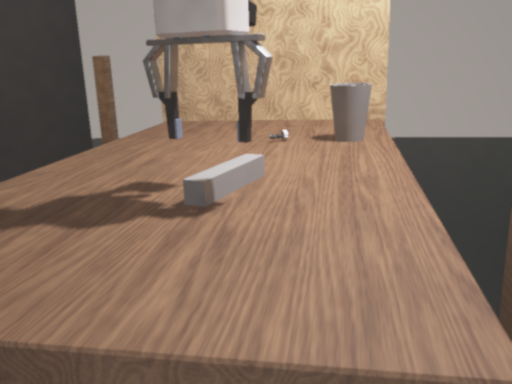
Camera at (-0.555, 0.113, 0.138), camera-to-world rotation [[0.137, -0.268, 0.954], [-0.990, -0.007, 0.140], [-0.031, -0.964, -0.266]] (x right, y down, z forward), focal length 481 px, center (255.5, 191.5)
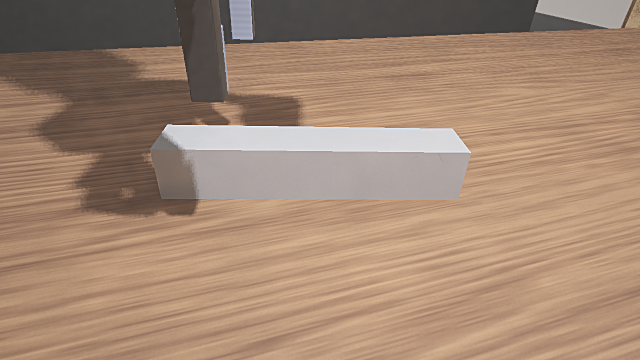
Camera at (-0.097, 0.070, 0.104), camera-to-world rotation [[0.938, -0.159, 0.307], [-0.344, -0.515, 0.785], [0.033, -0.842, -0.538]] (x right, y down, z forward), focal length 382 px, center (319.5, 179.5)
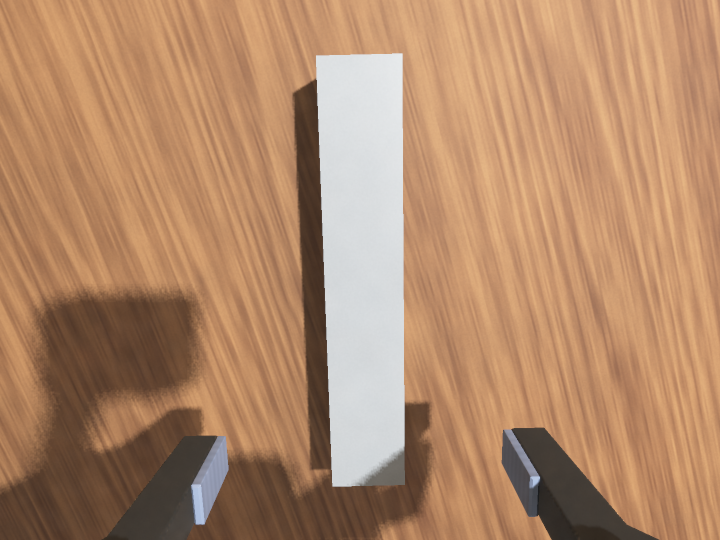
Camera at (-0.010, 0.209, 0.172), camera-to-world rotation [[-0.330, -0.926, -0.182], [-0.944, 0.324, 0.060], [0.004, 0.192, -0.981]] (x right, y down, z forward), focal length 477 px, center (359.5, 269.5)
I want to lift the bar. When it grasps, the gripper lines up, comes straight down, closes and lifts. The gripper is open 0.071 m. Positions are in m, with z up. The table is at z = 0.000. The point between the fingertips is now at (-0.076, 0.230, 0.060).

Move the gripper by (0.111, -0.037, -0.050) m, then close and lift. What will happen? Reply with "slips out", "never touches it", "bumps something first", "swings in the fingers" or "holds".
never touches it

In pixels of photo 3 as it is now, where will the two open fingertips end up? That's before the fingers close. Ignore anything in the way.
(244, 23) and (470, 18)

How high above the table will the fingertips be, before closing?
0.010 m
